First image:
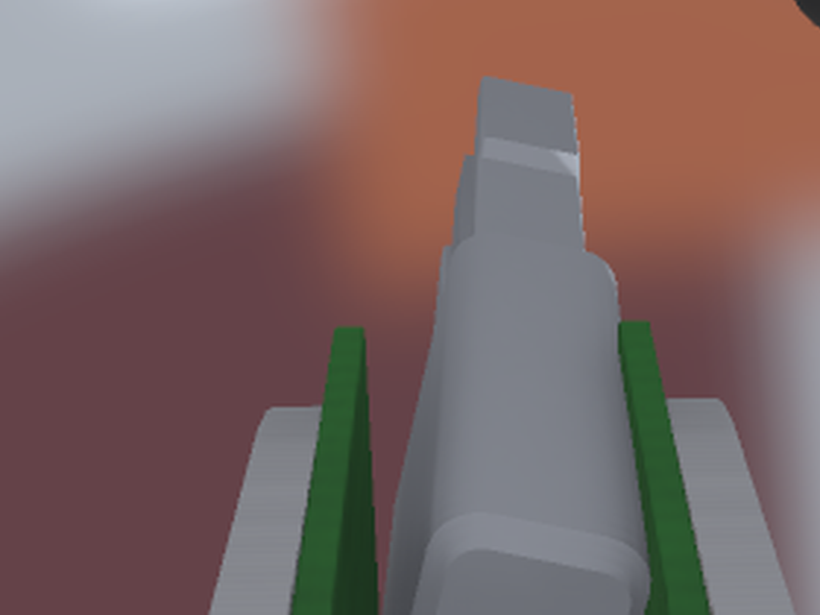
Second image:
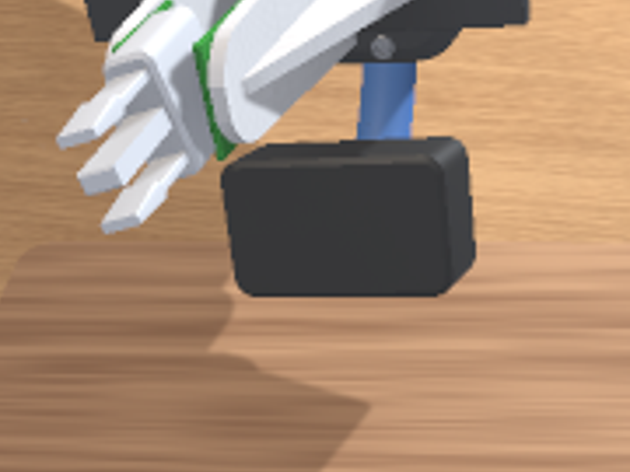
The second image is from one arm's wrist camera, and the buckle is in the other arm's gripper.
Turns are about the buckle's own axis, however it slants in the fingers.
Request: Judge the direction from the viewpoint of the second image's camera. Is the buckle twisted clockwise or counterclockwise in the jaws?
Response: counterclockwise
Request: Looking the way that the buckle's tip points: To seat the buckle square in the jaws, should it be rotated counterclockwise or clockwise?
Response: counterclockwise
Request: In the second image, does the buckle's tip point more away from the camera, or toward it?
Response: toward
